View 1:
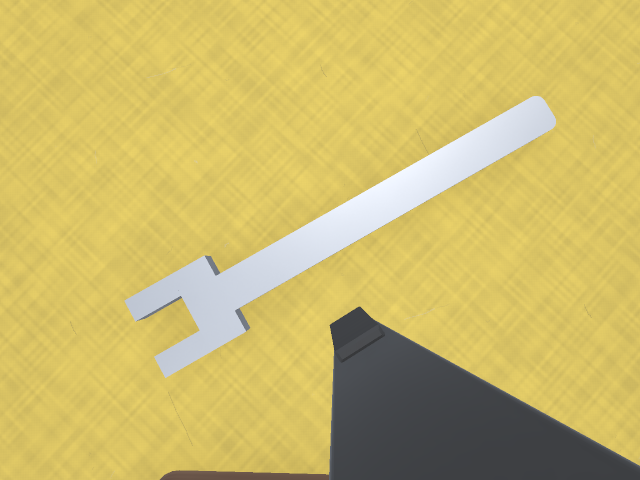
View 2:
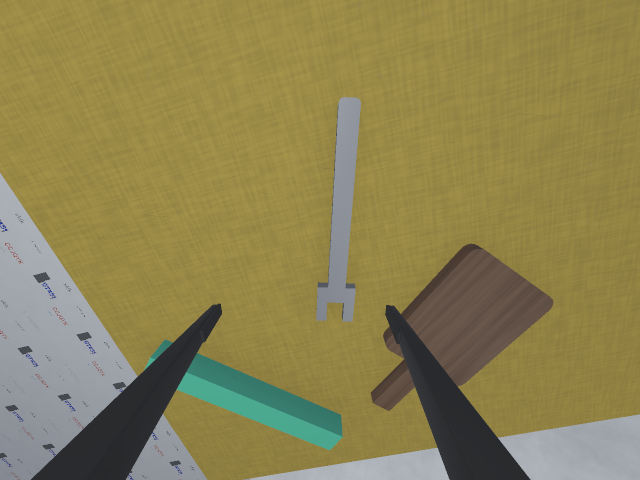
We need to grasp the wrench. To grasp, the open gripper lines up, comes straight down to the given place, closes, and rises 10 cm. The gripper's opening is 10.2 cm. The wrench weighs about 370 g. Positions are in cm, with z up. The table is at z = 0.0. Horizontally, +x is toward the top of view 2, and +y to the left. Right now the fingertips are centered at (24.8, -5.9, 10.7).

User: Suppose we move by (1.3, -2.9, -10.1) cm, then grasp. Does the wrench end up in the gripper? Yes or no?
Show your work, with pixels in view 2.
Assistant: Open fingertips: (287, 235) and (391, 236)
Their height above the table: 0.6 cm
Way in: clear.
The fingers overlap it by 0.5 cm from their tips.
Width at the pads: 1.7 cm
Once gripped, the pads press on it head-on.
Weight: about 370 g
Center of mass: (339, 234), 0.1 cm horizontally from the middle of where it's gripped
The pads can hold that.
Answer: Yes

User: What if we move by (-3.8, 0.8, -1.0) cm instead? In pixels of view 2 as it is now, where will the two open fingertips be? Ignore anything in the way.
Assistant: (223, 345) and (366, 346)

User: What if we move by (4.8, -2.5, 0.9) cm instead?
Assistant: (250, 240) and (444, 241)

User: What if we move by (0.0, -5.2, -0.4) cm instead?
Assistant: (305, 305) and (466, 306)

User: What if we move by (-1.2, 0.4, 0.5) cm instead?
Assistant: (215, 329) and (379, 330)
